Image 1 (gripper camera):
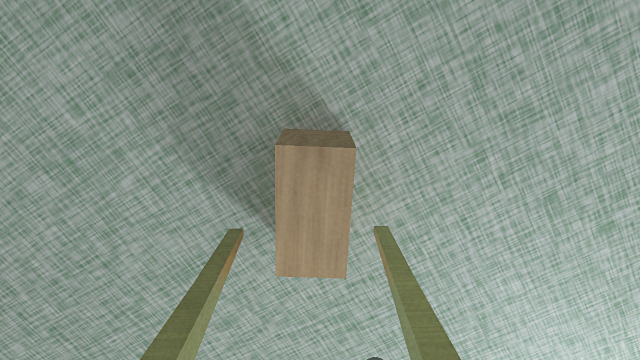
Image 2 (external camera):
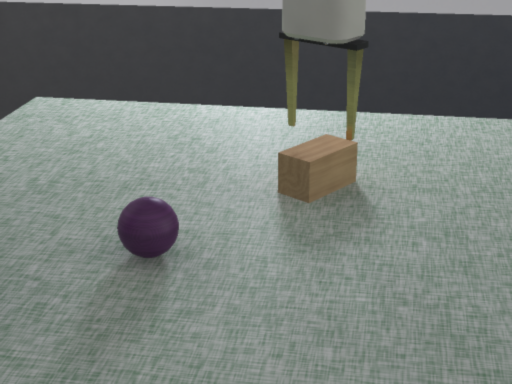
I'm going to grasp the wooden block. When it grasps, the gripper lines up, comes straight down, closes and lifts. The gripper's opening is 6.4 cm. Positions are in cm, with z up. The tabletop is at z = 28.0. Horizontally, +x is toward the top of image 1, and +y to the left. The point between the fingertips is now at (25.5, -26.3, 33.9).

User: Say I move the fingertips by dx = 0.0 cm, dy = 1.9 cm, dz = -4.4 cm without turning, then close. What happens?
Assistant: A finger hits the wooden block on the way in.

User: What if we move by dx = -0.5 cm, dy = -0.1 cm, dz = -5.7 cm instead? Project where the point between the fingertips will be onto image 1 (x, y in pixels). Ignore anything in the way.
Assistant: (313, 195)
